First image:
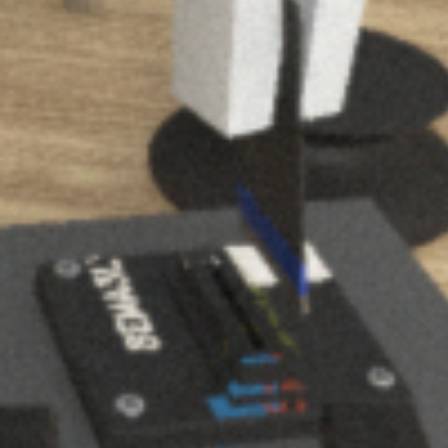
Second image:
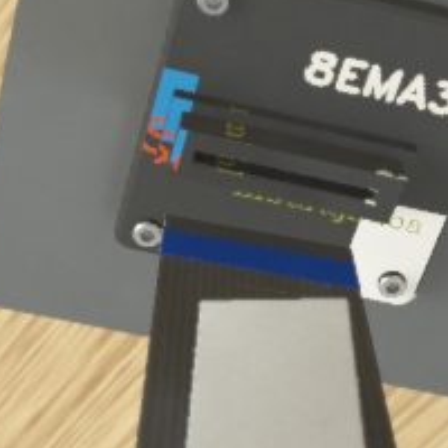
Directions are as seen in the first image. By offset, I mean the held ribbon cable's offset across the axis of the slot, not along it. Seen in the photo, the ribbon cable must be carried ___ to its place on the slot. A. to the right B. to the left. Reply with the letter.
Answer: B
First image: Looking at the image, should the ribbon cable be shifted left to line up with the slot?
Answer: Yes
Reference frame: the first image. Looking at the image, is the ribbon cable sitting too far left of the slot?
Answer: No
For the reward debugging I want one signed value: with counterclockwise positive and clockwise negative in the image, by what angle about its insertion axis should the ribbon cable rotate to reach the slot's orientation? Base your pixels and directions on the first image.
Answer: -2°
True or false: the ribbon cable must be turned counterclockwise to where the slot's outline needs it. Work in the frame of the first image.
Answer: False
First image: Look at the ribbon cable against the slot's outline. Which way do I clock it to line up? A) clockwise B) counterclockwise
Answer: A
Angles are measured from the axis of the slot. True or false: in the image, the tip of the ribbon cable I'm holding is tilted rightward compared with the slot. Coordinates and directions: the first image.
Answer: True
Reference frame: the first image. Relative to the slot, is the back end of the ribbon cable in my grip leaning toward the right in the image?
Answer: No
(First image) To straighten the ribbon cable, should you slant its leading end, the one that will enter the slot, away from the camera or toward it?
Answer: toward
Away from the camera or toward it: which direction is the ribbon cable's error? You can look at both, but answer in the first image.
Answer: Toward the camera.
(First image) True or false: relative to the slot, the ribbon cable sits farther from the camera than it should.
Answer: False
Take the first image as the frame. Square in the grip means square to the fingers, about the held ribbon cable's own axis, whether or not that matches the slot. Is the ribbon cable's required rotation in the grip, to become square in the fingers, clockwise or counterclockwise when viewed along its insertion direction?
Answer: Counterclockwise
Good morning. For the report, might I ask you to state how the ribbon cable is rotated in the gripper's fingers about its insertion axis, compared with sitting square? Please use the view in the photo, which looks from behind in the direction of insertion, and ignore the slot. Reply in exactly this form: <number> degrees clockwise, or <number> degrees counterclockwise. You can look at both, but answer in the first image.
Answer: 14 degrees clockwise
